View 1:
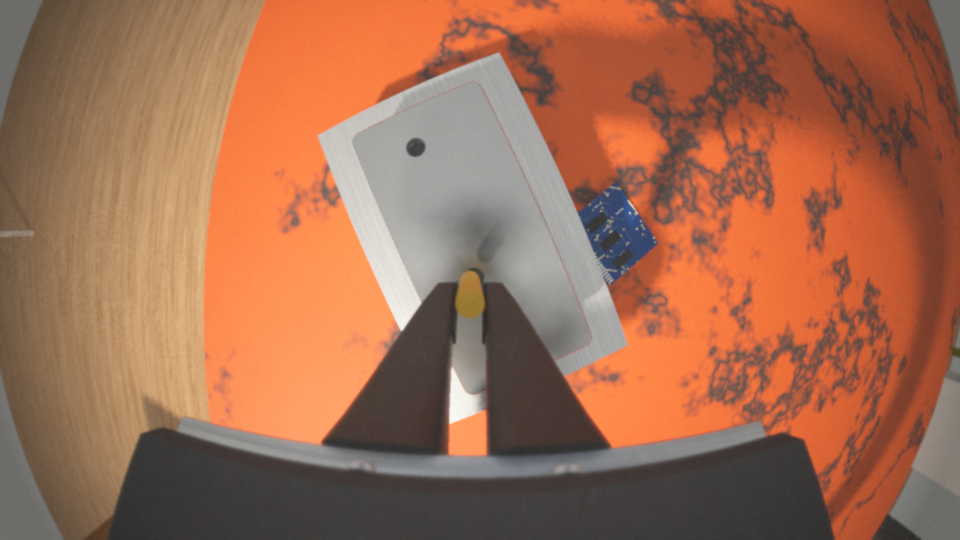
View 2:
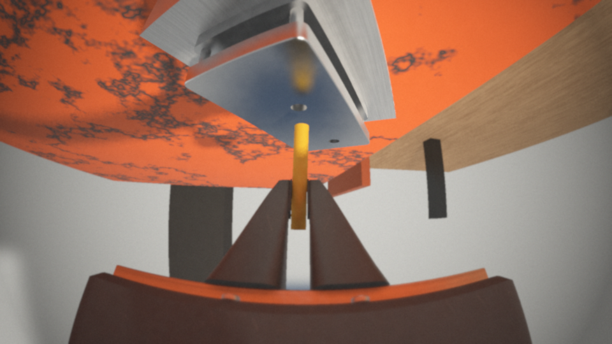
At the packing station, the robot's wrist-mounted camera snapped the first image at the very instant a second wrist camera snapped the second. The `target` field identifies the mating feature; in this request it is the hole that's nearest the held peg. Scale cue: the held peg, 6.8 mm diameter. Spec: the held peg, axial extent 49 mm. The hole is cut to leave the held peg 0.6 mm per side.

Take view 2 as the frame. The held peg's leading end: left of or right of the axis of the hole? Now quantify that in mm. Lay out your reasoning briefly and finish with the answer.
Tip at (301, 126), hole at (298, 107)
Gap along the axis ≈ 9.8 mm
Pushed straight in, it lands at (301, 107)
Its miss has a component of 3.0 px right
Scale that way ≈ 2.02 px/mm
Offset = 3.0 / 2.02 = 1.5 mm
So: right, 1.5 mm
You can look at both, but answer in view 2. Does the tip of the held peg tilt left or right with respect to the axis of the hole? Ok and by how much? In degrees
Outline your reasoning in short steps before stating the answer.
Tip at (301, 126)
30 mm back along its center line: (299, 188)
If it were straight, that would be at (301, 188)
The difference has a component of 1.5 px left
At about 2.22 px/mm, that's 1.5 / 2.22 = 0.7 mm
Its rear end leans asin(0.7 / 30) = 1° that way, so its tip points right
So: right, 1 degree
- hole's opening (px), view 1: (474, 277)
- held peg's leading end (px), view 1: (469, 280)
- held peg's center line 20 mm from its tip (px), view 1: (469, 287)
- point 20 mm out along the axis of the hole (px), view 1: (473, 284)
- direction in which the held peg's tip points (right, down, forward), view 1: [-0.03, -0.09, 1.00]
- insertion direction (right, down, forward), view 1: [0.00, -0.09, 1.00]
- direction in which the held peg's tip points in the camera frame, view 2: [0.03, -0.98, 0.19]
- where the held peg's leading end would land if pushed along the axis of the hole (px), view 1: (470, 277)
